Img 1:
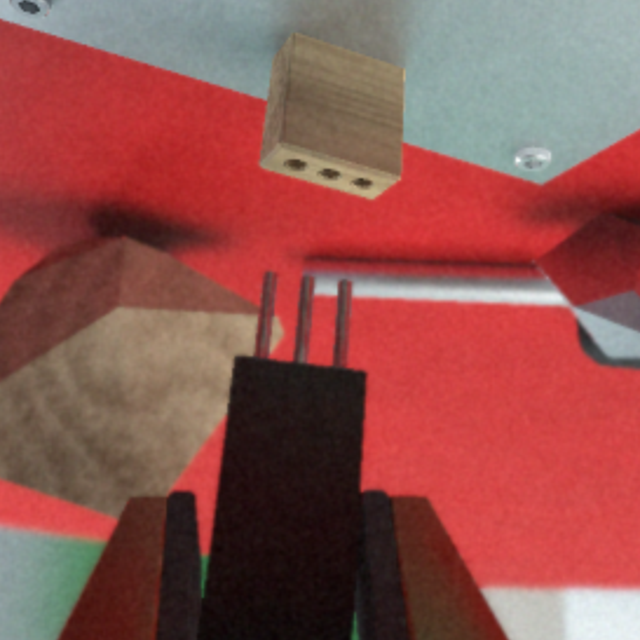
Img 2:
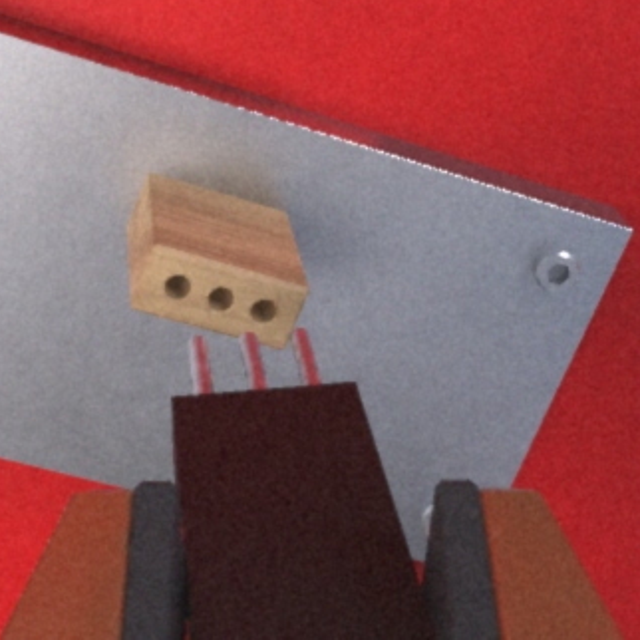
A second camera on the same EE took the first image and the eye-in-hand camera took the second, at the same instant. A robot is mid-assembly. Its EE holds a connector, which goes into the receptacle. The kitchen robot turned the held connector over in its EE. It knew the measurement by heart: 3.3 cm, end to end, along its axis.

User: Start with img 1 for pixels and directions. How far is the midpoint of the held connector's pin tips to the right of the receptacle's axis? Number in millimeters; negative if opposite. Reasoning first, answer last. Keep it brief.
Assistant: Tip at (308, 277), receptacle at (329, 174)
Gap along the axis ≈ 9.6 mm
Pushed straight in, it lands at (316, 185)
Its miss has a component of 11.7 px left
Scale that way ≈ 10.32 px/mm
Offset = 11.7 / 10.32 = 1.1 mm
Answer: -1.1
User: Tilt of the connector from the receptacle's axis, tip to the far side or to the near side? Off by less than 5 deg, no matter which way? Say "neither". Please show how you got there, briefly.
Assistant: If it were straight, the connector would be seen about 70° from end-on
It's seen about 70° from end-on
Its back end leans 70 - 70 = 0°
Answer: neither
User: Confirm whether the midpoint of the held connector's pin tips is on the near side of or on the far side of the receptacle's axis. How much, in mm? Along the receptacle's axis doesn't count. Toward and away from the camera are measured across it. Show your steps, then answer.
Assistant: Img 1: tip at (308, 277), receptacle at (329, 174)
Img 2: tip at (248, 340), receptacle at (221, 300)
Let g be the gap along the axis, d the offset away from img 1's camera, and s the offset to the right in img 1
s ≈ -1.1 mm
In img 1 it looks 9.7 mm out along the axis: 0.89 g + 0.45 d = 9.7
In img 2 it looks 2.9 mm out along the axis: 0.52 g - 0.85 d - 0.09 s = 2.9
Solving: g = 9.6 mm, d = 2.6 mm
Answer: Far side, 2.6 mm
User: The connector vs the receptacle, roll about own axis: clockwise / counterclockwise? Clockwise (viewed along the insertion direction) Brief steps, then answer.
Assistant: Across its tip, its midline runs from (264, 272) to (352, 282)
Matched to the receptacle, that would run from (267, 267) to (347, 288)
So it's rolled about 22° counterclockwise
Answer: Counterclockwise
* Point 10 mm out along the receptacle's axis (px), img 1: (321, 273)
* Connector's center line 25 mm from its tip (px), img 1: (280, 577)
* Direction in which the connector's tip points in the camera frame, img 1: [0.12, -0.86, 0.49]
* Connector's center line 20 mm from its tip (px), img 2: (290, 550)
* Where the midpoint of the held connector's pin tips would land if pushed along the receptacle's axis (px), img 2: (234, 269)
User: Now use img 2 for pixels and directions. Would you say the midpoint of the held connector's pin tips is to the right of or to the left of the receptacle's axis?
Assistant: Right
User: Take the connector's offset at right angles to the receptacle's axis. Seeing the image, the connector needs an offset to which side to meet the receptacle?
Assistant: The left
